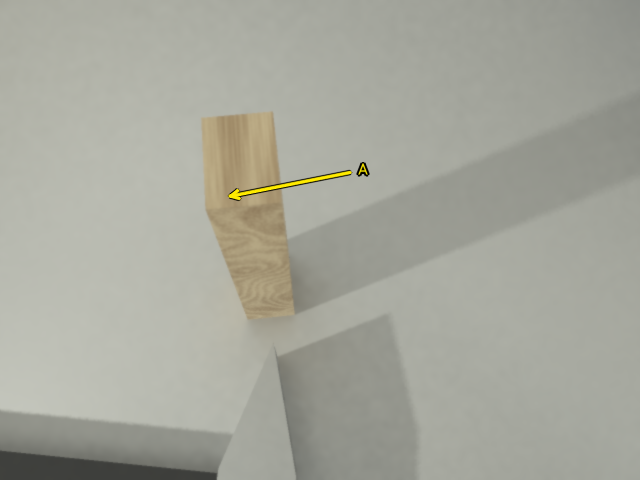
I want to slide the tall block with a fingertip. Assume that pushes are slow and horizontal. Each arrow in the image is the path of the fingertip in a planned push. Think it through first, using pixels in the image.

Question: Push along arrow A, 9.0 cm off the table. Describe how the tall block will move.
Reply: Center of mass: (257, 236)
Path: (349, 172) to (230, 196)
The push is 9.0 cm up, and the edge of the base is 1.0 cm past the center of mass.
Tipping takes table friction over about 0.1, and most tables have more.
Answer: It starts to tip over.
